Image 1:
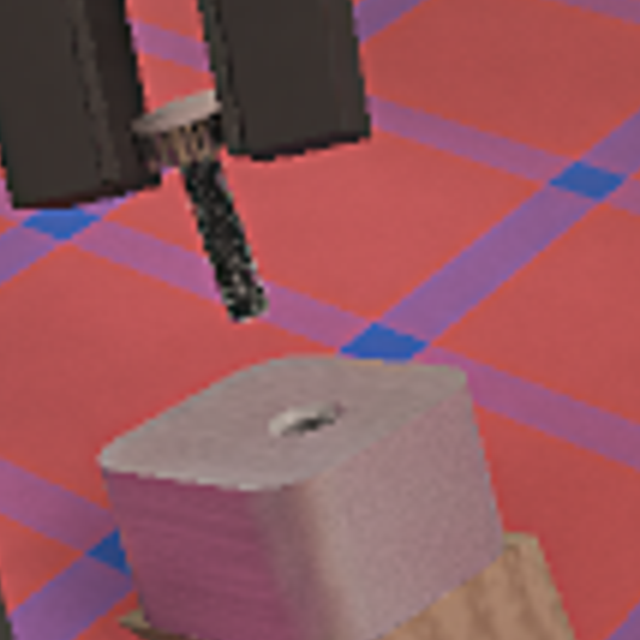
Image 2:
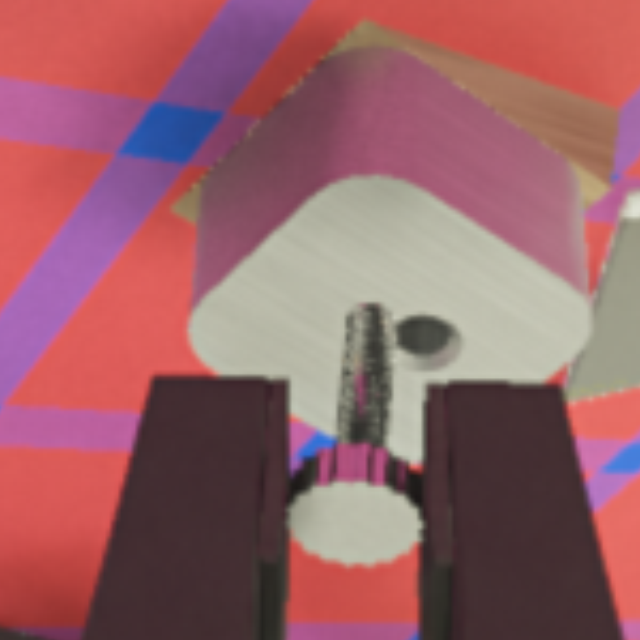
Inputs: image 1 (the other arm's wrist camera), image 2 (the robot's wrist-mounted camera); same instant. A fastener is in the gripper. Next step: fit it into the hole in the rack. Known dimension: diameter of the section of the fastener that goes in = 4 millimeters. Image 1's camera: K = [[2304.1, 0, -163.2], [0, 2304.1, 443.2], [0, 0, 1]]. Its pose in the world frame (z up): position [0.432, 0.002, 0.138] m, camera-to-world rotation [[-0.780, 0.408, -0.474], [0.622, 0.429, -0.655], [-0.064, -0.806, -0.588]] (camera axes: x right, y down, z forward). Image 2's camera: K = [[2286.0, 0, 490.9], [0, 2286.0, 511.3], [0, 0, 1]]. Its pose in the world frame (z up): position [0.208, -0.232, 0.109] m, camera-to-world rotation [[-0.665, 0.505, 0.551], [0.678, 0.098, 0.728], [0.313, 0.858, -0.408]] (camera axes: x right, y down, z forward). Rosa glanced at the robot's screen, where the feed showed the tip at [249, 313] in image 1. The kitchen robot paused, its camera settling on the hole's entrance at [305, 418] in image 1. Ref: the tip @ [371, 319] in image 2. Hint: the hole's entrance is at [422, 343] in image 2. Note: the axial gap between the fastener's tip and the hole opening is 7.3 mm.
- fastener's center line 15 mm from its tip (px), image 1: [197, 159]
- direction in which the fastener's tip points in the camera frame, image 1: [0.36, 0.88, 0.32]
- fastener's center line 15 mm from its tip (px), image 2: [358, 474]
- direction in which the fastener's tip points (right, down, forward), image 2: [0.03, -0.79, 0.62]
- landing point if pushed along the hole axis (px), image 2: [372, 253]
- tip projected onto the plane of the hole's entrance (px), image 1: [269, 388]
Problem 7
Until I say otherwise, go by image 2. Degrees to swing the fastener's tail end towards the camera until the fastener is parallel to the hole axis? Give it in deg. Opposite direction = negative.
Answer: 3
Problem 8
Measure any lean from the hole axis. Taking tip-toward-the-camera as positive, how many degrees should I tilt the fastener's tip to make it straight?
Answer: -3 degrees
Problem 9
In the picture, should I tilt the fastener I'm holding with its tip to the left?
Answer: Yes
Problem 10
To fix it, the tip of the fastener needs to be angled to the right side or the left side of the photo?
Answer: It needs to be angled to the left side.
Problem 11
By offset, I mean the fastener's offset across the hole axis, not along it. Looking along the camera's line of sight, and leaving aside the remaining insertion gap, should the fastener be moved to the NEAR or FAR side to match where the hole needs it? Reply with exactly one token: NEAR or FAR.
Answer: FAR
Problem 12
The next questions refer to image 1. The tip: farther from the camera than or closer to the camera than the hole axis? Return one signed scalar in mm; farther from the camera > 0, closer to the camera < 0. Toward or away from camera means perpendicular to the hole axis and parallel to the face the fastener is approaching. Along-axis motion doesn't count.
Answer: 10
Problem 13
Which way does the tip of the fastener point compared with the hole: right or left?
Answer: Right
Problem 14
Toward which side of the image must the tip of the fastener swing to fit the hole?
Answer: Left
